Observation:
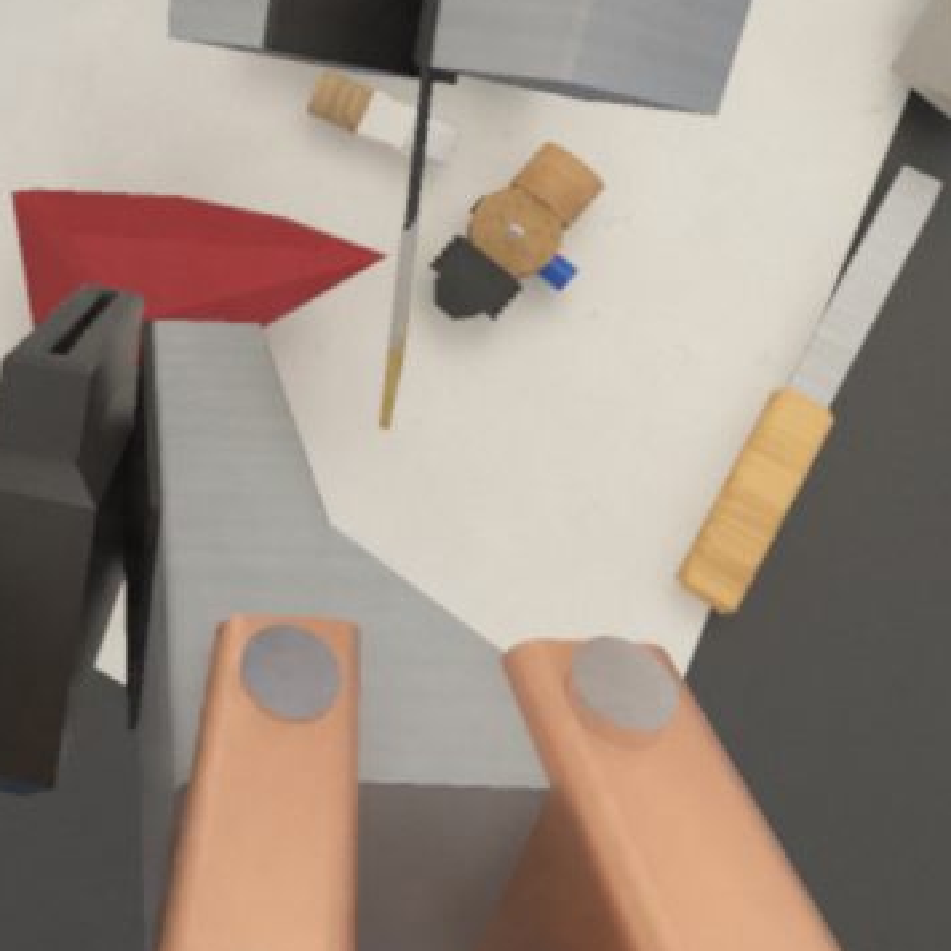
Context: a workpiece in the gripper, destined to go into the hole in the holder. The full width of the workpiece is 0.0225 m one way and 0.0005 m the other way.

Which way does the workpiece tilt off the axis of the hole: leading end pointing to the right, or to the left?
right
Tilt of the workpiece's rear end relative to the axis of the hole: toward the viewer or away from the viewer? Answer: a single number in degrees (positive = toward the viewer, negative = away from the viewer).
-1
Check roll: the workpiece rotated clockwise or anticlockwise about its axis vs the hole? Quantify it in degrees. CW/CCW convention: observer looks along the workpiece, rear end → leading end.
7 degrees clockwise
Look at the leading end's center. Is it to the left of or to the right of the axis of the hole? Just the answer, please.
right
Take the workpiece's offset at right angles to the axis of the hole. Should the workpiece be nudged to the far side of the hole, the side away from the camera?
Yes
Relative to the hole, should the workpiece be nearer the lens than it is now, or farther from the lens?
Farther
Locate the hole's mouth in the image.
(85, 317)
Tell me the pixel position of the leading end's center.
(393, 386)
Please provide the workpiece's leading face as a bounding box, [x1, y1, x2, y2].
[379, 354, 404, 428]
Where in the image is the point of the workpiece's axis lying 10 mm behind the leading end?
(412, 216)
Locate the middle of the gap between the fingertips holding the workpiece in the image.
(438, 76)
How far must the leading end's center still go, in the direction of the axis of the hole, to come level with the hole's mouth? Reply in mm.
0.2 mm
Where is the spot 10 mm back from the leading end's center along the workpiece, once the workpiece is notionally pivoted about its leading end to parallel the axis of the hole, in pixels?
(419, 217)
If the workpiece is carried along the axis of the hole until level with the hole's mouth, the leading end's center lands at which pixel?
(393, 390)
